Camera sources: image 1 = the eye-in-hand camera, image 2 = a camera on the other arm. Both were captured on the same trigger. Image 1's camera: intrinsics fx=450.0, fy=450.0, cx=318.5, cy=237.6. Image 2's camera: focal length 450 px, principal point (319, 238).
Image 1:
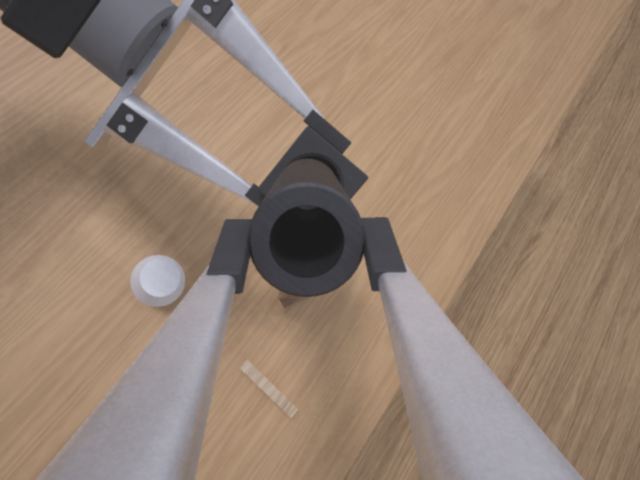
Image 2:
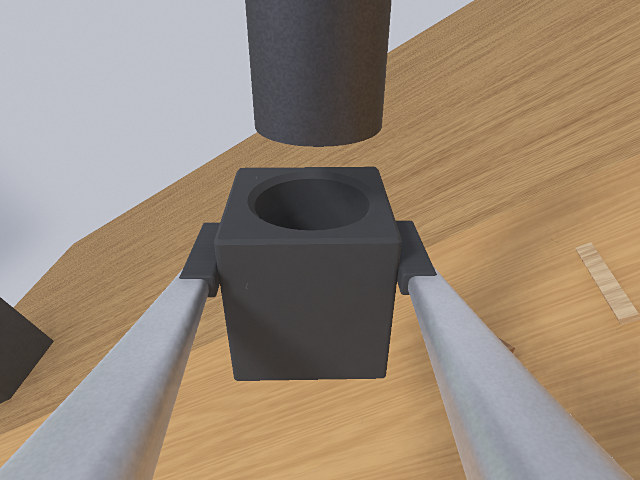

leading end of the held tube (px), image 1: (307, 190)
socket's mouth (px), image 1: (312, 185)
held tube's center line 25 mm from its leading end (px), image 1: (307, 195)
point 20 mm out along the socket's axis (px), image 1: (312, 189)
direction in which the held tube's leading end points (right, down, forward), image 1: [-0.02, -0.23, 0.97]
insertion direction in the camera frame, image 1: [-0.02, -0.23, 0.97]
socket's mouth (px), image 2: (311, 197)
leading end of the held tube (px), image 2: (318, 124)
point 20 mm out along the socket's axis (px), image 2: (311, 135)
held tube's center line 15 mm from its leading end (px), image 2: (318, 68)
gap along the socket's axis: 24.3 mm
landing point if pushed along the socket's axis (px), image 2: (318, 200)
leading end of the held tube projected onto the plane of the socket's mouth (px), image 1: (307, 185)
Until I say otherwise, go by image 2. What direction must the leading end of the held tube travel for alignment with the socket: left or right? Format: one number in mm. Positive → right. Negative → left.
-2.0
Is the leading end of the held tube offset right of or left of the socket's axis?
right
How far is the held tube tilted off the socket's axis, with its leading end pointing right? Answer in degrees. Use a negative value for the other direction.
0
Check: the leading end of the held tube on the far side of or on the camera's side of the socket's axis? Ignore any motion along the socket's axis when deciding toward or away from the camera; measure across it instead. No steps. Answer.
camera's side
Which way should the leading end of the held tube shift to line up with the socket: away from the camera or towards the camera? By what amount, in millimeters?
2.3 mm away
